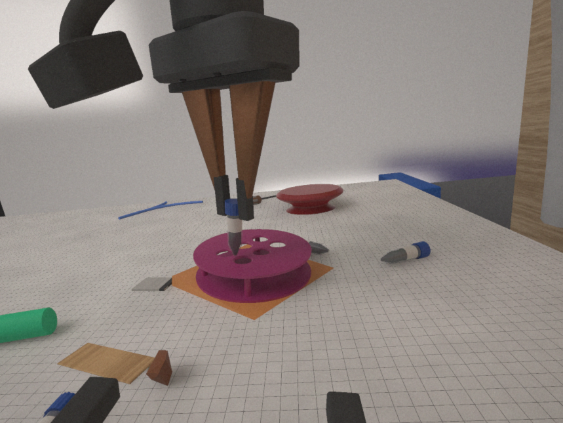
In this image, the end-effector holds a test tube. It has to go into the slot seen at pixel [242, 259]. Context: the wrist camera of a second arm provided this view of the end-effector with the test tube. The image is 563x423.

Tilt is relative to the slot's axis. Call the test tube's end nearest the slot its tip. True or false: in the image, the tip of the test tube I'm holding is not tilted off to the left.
False
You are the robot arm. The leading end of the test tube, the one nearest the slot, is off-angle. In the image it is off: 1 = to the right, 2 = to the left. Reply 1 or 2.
2
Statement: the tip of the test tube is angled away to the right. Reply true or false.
false
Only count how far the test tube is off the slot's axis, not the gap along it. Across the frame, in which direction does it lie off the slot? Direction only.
left
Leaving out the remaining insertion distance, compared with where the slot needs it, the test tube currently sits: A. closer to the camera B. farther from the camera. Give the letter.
B
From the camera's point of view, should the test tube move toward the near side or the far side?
Toward the near side.
